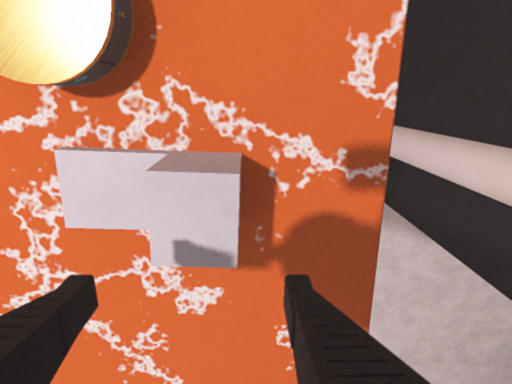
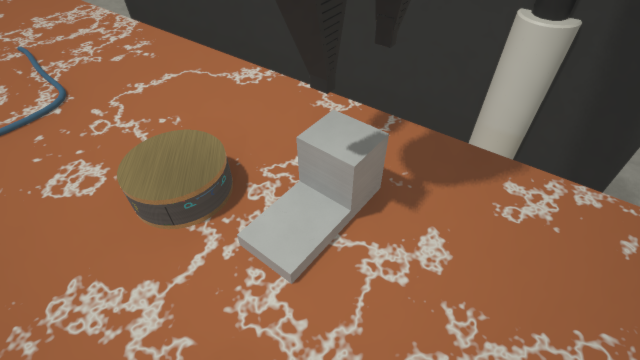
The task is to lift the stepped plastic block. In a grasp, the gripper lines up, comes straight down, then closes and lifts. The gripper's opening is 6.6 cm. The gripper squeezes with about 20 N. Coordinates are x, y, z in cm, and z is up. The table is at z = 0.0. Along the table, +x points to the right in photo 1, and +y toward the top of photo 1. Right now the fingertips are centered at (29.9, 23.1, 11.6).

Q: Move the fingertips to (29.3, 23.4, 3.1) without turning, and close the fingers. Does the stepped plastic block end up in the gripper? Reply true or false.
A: true

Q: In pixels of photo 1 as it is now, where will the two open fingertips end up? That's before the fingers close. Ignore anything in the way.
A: (150, 202) and (258, 203)

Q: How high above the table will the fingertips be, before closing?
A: 3.1 cm
